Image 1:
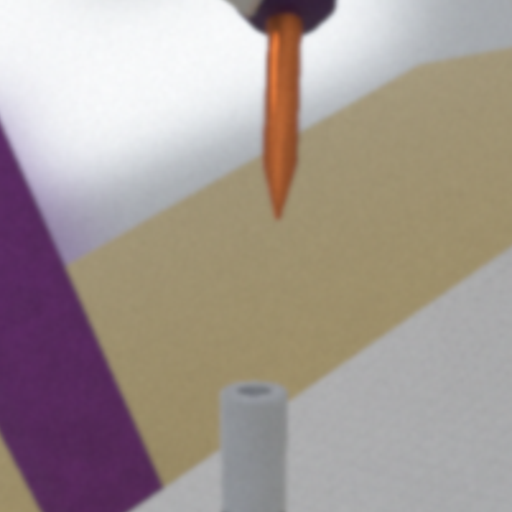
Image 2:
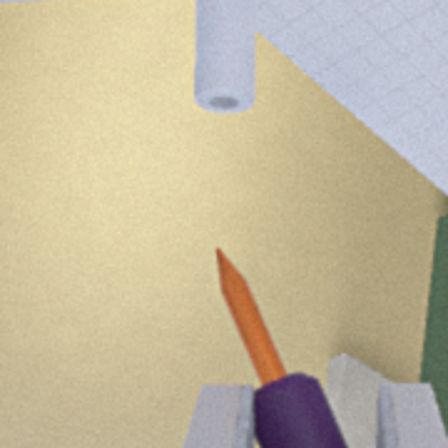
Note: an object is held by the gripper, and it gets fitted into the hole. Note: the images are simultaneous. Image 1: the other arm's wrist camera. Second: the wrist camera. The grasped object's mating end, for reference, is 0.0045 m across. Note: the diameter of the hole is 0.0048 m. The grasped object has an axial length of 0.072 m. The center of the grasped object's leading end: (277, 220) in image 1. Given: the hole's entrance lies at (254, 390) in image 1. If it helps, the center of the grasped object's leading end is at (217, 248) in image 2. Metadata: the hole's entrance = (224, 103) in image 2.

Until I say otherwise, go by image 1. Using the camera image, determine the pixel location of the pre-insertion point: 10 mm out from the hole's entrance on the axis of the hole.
(254, 316)
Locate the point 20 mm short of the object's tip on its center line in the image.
(283, 52)
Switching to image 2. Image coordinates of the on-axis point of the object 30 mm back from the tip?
(292, 421)
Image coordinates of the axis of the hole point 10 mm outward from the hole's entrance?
(223, 165)
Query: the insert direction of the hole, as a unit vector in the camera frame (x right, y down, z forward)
[0.00, -1.00, 0.05]
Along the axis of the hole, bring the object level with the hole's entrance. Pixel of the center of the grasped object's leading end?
(218, 110)
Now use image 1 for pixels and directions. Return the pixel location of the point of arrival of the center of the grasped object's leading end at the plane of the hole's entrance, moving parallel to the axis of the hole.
(275, 393)
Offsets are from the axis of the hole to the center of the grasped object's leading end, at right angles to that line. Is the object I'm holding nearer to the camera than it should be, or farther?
It's nearer than it should be.
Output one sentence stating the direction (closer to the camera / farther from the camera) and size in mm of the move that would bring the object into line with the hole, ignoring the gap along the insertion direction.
Move it 1.5 mm farther from the camera.
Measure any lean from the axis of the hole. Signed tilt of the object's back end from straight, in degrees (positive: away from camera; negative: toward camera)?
+24°
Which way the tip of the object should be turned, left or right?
It should be turned to the right.
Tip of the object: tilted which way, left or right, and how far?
2° to the left
